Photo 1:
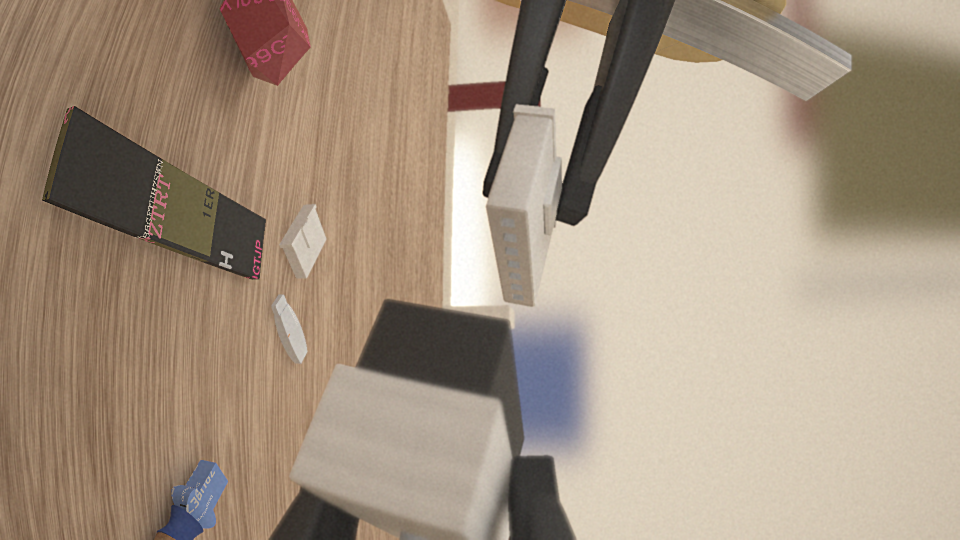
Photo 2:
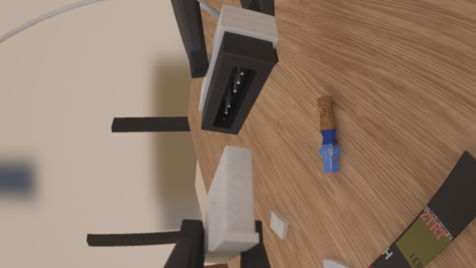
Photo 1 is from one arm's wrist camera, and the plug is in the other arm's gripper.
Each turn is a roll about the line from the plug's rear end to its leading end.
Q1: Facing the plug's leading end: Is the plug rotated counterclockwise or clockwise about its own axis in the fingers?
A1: counterclockwise
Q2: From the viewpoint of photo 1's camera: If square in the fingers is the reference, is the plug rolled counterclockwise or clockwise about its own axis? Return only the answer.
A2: counterclockwise
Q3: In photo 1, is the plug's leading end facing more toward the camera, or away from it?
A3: toward
